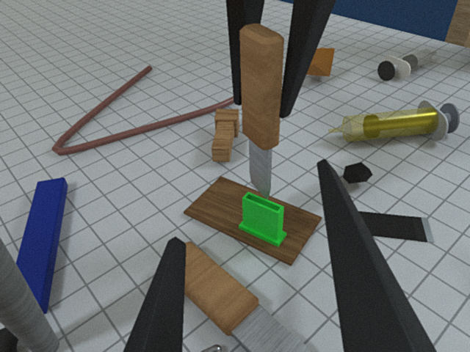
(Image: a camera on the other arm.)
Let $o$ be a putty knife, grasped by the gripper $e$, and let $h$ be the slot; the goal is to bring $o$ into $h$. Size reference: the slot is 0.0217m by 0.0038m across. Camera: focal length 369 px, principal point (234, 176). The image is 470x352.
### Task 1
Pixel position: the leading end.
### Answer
(259, 190)
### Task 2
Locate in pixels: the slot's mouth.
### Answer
(262, 202)
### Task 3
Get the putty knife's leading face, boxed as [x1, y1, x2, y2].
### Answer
[251, 182, 268, 199]
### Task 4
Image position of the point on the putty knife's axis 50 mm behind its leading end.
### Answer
(260, 119)
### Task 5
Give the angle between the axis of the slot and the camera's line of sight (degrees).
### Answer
46°
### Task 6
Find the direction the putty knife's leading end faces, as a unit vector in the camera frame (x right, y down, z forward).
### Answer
[0.03, 0.77, 0.64]
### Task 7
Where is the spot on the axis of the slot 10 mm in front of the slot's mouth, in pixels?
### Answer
(262, 189)
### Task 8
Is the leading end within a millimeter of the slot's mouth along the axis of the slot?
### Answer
Yes
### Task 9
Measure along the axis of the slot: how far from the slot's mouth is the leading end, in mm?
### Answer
0 mm
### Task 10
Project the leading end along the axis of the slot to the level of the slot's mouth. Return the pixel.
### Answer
(259, 191)
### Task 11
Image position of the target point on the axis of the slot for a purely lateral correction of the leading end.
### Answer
(262, 202)
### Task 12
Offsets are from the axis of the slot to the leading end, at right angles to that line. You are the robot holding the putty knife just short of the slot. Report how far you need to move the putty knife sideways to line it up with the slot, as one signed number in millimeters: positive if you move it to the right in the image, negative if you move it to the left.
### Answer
+2 mm
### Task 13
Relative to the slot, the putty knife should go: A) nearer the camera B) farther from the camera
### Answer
A
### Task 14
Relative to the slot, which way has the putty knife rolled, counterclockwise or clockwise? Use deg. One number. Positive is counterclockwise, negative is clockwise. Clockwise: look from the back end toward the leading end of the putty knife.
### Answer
-27
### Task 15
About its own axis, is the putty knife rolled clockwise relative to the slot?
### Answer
Yes
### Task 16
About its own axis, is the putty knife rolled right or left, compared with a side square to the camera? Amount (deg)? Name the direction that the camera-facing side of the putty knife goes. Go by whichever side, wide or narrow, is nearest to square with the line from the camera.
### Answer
Right, 33°
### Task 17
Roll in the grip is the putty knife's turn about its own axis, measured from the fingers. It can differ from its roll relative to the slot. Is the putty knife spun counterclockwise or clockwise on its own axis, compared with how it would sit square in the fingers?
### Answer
Clockwise
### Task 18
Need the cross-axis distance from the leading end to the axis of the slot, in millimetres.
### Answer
10 mm
